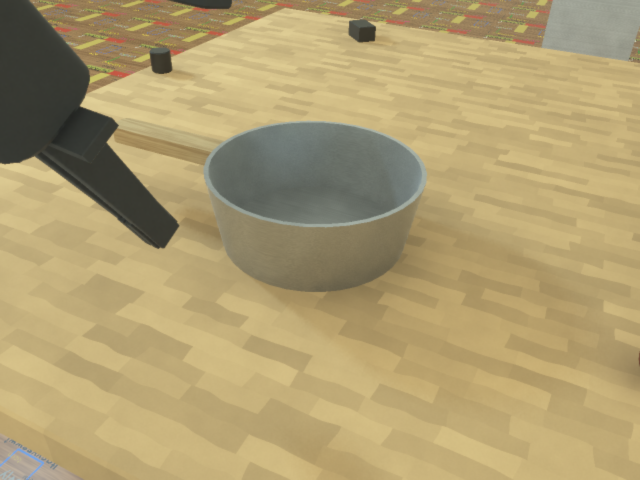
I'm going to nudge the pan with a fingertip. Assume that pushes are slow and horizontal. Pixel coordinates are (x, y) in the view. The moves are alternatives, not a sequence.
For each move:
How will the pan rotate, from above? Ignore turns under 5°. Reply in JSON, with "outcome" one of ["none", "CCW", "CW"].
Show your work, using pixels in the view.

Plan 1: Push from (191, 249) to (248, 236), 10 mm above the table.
Center of mass: (308, 209)
Looking along the push, its line passes 1 mm right of the center of mass.
That leaves almost no lever to turn it.
Answer: {"outcome": "none"}

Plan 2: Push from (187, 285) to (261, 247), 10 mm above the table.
Center of mass: (308, 209)
Looking along the push, its line passes 1 mm right of the center of mass.
That leaves almost no lever to turn it.
Answer: {"outcome": "none"}
